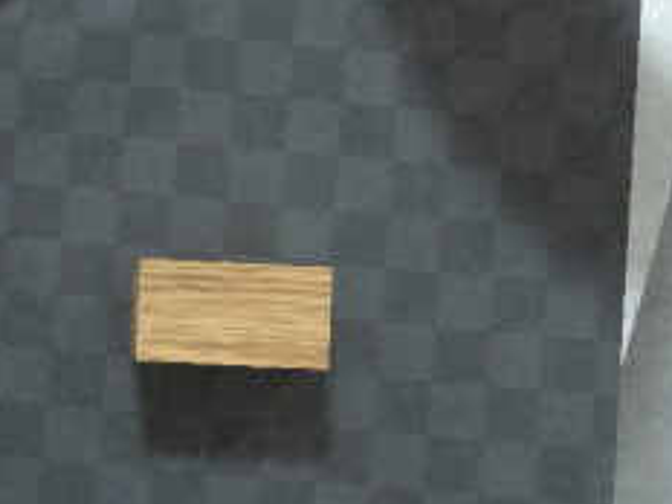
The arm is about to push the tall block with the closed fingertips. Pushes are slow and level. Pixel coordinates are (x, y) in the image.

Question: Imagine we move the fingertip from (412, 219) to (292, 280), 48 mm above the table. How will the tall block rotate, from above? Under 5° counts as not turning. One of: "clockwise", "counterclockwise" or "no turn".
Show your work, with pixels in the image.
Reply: In the image, it goes mostly left.
The center of mass is at (226, 312).
The push's line passes through the center of mass.
Pushing left, through the center of mass, slides it with almost no turn.
Answer: no turn
